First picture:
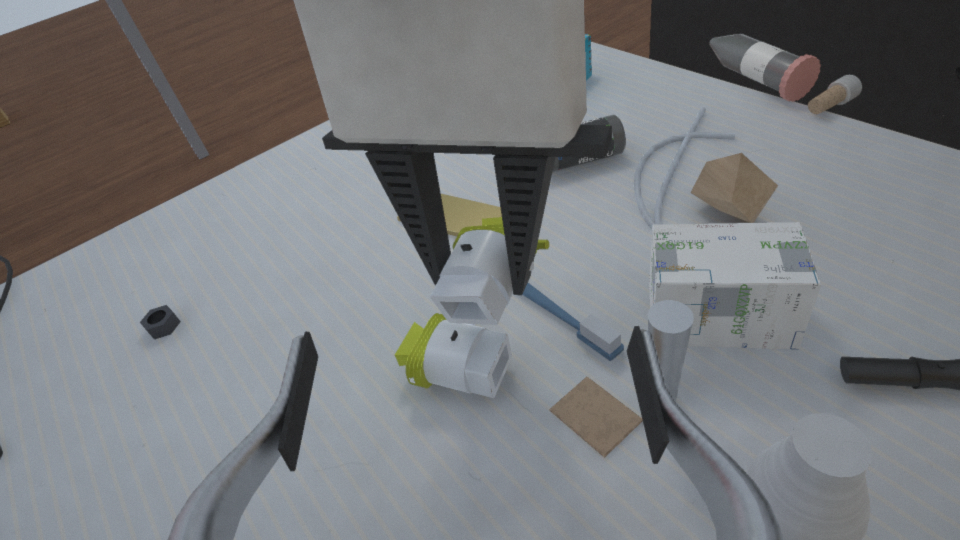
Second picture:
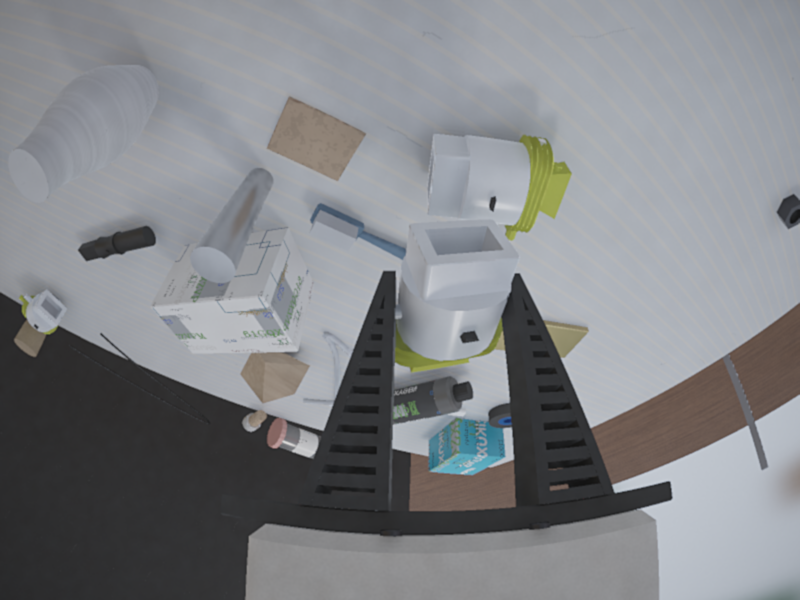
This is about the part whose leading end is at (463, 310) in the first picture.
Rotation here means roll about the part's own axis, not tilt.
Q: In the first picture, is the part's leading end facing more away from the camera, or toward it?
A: Toward

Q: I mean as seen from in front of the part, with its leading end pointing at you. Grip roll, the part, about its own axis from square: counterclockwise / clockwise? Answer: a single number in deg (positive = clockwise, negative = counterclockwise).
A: -14.5

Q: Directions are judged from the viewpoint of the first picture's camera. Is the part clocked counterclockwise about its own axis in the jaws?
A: Yes
